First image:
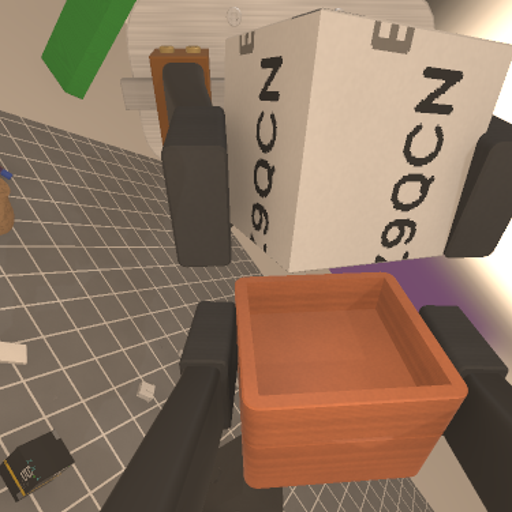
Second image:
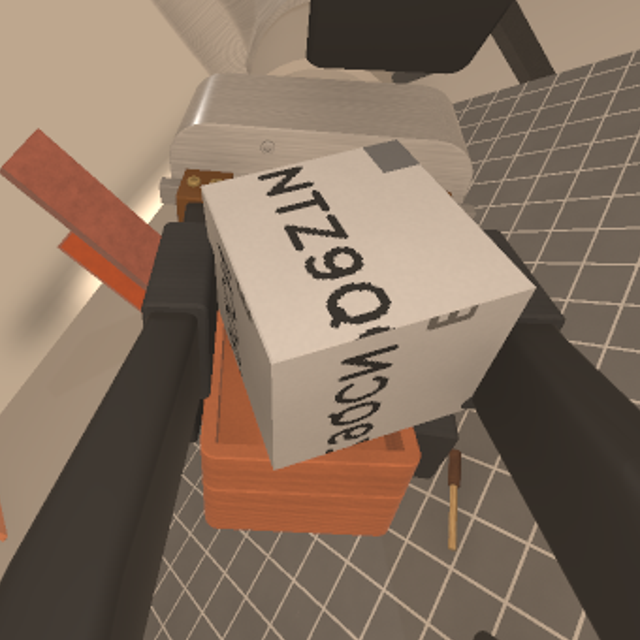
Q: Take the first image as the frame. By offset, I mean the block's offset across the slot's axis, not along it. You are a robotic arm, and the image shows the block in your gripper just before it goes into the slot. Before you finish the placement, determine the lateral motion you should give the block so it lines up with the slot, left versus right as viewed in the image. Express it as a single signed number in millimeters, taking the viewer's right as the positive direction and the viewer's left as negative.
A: +6.0 mm
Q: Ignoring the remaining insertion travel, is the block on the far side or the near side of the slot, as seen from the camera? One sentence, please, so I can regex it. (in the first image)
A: It is on the far side.
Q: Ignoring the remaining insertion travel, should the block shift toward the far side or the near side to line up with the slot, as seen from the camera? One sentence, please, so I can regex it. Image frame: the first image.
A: It should shift toward the near side.
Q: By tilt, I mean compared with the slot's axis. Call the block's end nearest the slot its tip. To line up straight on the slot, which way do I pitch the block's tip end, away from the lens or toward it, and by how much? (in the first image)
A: Away from the lens, 10°
